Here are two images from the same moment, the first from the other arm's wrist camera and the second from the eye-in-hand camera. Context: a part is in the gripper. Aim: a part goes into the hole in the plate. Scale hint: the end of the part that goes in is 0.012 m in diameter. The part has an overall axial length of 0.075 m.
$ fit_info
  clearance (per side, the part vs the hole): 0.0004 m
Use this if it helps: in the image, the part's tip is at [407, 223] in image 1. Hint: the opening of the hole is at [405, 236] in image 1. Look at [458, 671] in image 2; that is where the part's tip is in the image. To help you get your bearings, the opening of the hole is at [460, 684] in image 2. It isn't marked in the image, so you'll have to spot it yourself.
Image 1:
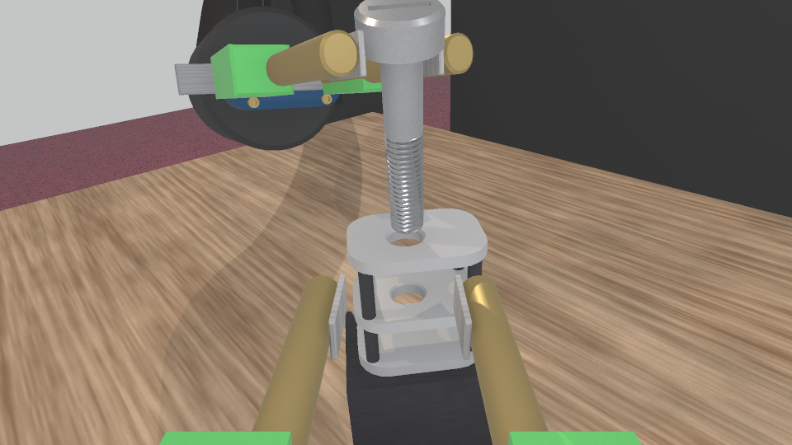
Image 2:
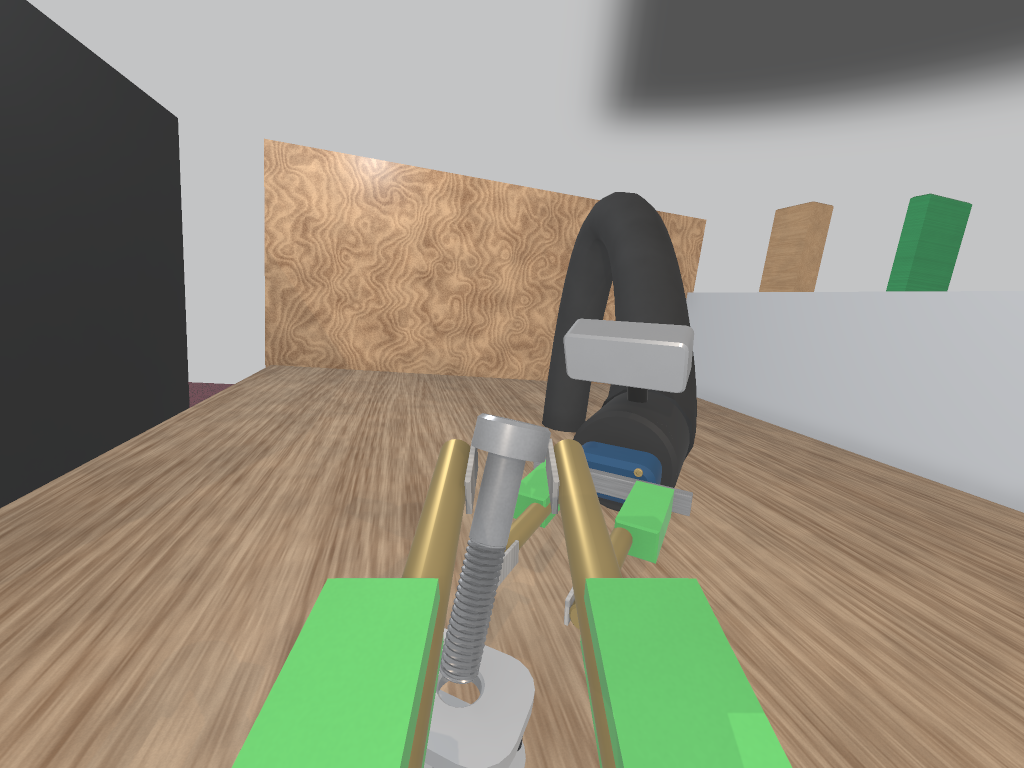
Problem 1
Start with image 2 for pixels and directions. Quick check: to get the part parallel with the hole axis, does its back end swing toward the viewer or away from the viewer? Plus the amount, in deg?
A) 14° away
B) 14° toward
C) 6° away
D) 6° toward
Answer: B

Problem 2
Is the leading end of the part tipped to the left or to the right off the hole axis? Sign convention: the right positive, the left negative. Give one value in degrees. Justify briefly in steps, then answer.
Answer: Leading end at [458, 671]
50 mm back along its center line: [496, 501]
If it were straight, that would be at [472, 513]
The difference has a component of 23.7 px to the right
At about 3.51 px/mm, that's 23.7 / 3.51 = 6.8 mm
Its back end leans asin(6.8 / 50) = 8° that way, so its leading end points to the left
Answer: -8

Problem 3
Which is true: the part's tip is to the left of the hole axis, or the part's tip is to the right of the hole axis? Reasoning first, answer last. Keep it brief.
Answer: Leading end at [458, 671], hole at [460, 684]
Gap along the axis ≈ 4.8 mm
Pushed straight in, it lands at [456, 684]
Its miss has a component of 3.4 px to the left
Scale that way ≈ 3.4 px/mm
Offset = 3.4 / 3.4 = 1.0 mm
Answer: Left

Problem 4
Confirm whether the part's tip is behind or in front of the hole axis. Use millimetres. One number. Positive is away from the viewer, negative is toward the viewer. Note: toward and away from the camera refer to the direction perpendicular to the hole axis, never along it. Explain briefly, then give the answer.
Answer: Image 2: leading end at [458, 671], hole at [460, 684]
Image 1: leading end at [407, 223], hole at [405, 236]
Let g be the gap along the axis, d the offset away from image 2's camera, and s the offset to the right in image 2
s ≈ -1.0 mm
In image 2 it looks 3.1 mm out along the axis: 0.69 g + 0.73 d = 3.1
In image 1 it looks 4.5 mm out along the axis: 0.87 g - 0.43 d - 0.25 s = 4.5
Solving: g = 4.8 mm, d = -0.3 mm
Answer: -0.3
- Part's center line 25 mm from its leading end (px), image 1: [405, 167]
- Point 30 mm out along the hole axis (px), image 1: [402, 157]
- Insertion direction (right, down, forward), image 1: [0.04, 0.89, 0.45]
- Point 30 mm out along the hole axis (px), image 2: [468, 594]
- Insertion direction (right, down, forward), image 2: [-0.10, 0.98, 0.18]
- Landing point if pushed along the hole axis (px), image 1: [407, 235]

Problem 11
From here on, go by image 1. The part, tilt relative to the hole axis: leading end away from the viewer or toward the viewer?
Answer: Away

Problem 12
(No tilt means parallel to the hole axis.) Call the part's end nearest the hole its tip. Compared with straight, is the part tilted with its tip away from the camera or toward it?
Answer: It's tilted with its tip away from the camera.
